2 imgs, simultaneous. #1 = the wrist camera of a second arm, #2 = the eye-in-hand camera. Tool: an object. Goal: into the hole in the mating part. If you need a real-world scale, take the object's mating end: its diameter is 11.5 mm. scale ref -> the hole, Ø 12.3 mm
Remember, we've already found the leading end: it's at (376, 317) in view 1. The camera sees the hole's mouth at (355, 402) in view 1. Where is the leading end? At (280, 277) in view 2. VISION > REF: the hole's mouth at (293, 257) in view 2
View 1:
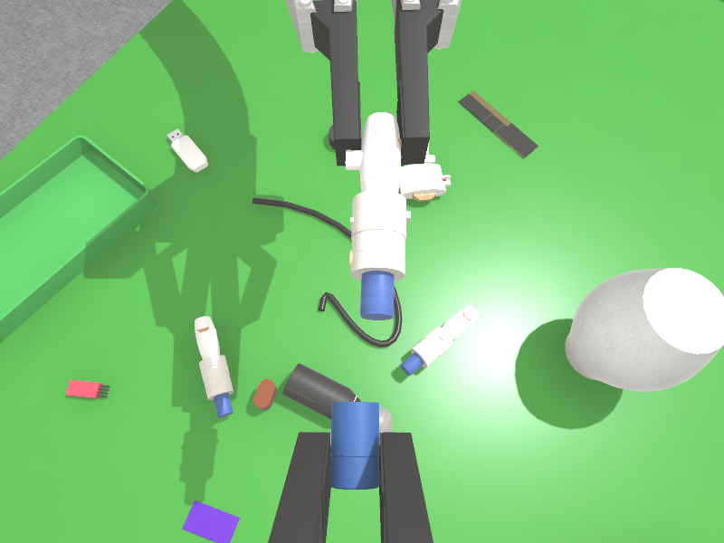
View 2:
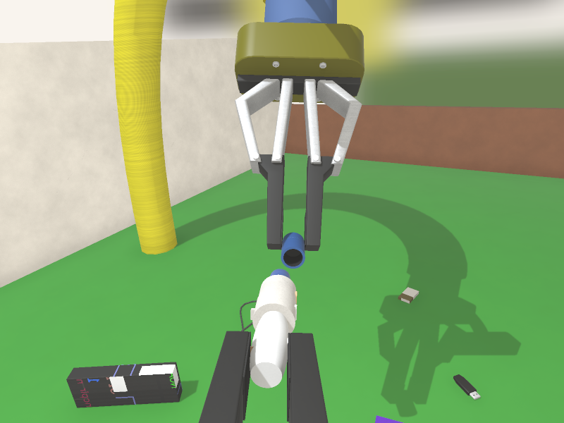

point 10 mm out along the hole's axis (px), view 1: (355, 371)
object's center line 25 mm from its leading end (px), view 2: (276, 301)
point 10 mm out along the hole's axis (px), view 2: (292, 264)
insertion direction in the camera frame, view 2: [0.04, -0.31, 0.95]
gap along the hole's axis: 28 mm
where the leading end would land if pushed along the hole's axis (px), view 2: (281, 256)
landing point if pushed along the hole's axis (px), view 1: (377, 402)
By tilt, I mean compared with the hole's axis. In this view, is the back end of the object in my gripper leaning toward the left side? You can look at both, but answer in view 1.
No
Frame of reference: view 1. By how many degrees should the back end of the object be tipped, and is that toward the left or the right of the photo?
2°, toward the left.
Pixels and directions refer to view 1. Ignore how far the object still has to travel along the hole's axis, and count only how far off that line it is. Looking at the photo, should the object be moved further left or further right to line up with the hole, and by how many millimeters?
Further left, 7 mm
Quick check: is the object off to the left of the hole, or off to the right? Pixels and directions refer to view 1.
It's off to the right.
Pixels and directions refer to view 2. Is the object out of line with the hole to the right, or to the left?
left
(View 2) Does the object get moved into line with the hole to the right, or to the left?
right
